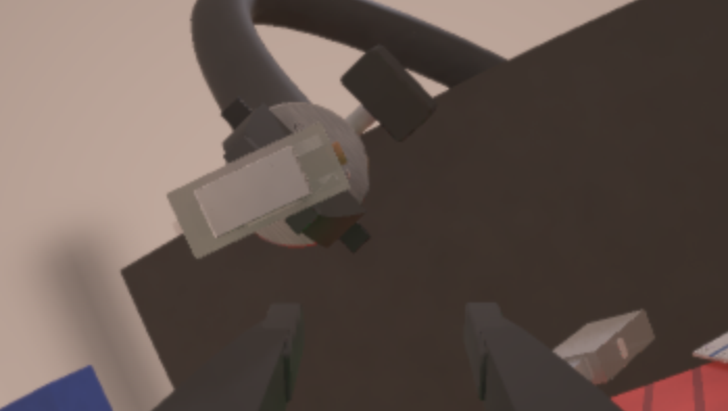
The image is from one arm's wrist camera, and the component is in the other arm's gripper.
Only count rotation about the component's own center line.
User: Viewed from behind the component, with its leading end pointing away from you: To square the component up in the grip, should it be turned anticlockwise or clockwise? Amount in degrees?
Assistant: clockwise, 19 degrees
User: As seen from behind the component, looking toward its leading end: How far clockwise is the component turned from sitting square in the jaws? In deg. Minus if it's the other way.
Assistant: -19
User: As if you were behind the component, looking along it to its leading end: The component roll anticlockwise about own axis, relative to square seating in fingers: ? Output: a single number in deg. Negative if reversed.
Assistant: 19
